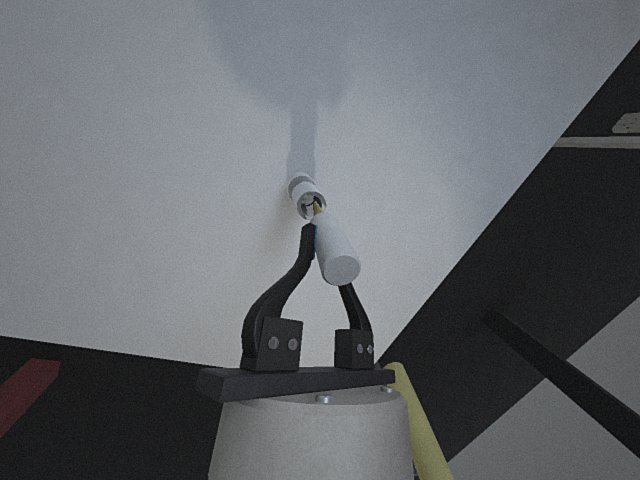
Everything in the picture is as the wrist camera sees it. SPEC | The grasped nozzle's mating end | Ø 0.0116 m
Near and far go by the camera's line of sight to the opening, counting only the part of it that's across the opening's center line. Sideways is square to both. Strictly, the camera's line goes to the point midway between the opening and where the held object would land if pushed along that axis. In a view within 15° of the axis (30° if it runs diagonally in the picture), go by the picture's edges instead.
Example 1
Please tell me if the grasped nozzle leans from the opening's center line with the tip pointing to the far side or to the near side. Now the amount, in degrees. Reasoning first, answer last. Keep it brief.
If it were straight, the grasped nozzle would be seen about 18° from end-on
It's seen about 20° from end-on
Its rear end leans 20 - 18 = 2° to the far side, so its tip points to the near side
Answer: Near side, 2°
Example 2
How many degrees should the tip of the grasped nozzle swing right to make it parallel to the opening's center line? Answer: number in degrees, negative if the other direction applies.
-4
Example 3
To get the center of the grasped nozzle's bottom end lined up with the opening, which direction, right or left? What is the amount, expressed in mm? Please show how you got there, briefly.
Tip at (314, 204), opening at (311, 206)
Gap along the axis ≈ 0.7 mm
Pushed straight in, it lands at (314, 203)
Its miss has a component of 3.5 px right
Scale that way ≈ 1.3 px/mm
Offset = 3.5 / 1.3 = 2.7 mm
Answer: Left, 2.7 mm
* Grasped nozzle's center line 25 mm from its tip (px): (319, 216)
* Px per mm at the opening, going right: 1.3
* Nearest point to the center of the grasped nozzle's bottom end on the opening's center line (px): (311, 206)
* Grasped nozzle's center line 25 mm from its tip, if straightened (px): (320, 213)
